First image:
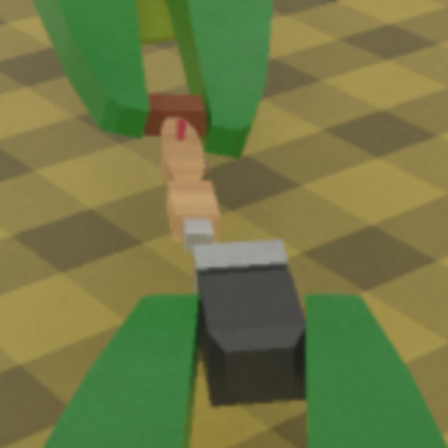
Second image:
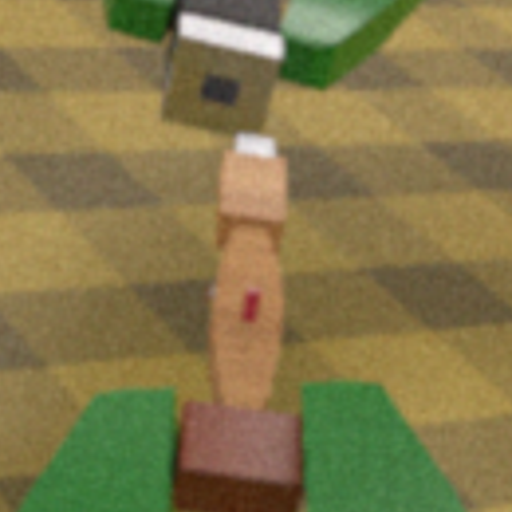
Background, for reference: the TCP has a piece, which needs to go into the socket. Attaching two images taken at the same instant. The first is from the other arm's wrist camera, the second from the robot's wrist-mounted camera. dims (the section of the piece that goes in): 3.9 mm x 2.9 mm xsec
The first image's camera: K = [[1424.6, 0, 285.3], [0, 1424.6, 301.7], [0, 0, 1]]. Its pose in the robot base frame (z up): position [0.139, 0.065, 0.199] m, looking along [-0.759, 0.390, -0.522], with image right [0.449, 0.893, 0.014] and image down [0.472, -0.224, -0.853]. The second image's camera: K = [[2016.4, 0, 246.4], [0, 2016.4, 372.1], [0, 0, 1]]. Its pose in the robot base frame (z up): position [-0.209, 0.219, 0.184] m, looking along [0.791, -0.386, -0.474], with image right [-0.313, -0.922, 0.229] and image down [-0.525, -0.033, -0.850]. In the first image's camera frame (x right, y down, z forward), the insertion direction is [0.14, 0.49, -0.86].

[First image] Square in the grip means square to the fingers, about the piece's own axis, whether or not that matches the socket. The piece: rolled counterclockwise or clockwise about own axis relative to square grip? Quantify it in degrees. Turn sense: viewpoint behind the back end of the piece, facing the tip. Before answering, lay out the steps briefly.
Across its tip, its midline runs from (185, 243) to (212, 243)
Square in the fingers, that would run from (185, 240) to (212, 246)
So it's rolled about 11° clockwise
Final answer: clockwise, 11°
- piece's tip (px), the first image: (199, 243)
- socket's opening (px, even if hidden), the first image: (237, 278)
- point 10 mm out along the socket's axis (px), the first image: (229, 243)
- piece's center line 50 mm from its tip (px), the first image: (175, 127)
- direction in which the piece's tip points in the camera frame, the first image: [0.14, 0.43, -0.89]
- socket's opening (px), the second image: (220, 89)
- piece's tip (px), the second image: (253, 147)
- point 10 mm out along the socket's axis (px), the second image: (218, 125)
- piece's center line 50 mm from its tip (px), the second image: (241, 415)
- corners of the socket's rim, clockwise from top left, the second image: (205, 72), (242, 80), (235, 107), (198, 98)
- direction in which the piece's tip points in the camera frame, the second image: [0.02, -0.57, 0.82]
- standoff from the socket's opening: 12.1 mm
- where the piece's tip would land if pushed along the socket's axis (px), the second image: (253, 103)
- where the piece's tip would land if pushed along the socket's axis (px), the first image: (207, 284)
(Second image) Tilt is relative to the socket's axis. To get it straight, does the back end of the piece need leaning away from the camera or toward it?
Toward the camera
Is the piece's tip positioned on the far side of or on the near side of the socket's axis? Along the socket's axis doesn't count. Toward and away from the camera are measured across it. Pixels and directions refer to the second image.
far side
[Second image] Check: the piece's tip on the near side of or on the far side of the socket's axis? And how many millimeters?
far side, 1.6 mm
